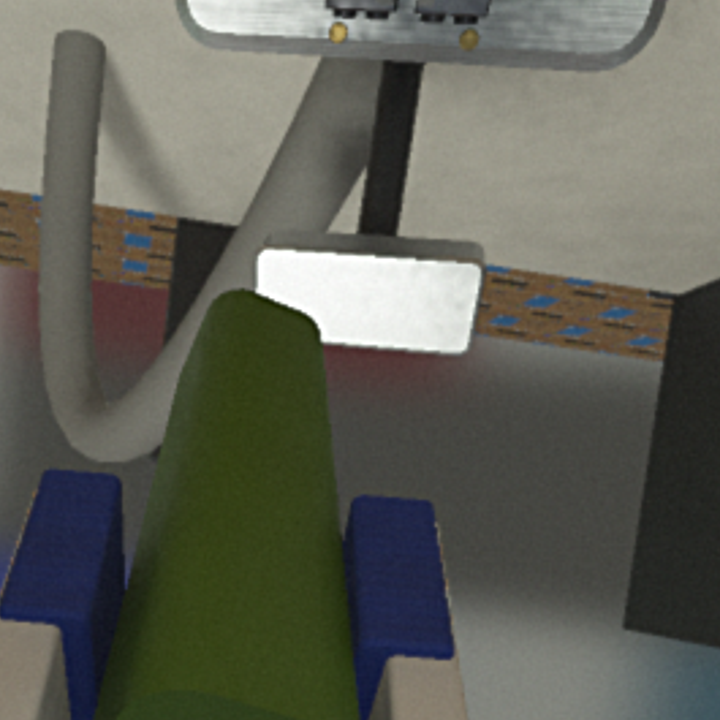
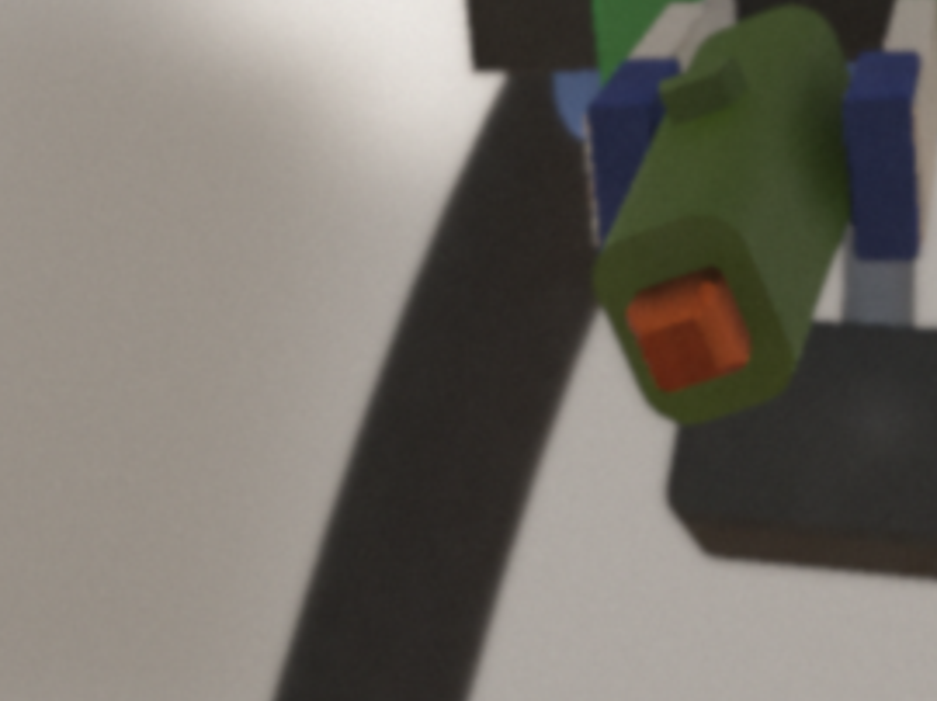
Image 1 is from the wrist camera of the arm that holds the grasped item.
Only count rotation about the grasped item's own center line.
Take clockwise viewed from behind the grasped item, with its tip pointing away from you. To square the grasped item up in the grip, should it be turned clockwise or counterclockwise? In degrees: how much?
counterclockwise, 19°
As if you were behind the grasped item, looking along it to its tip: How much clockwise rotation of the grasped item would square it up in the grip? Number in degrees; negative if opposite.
-19
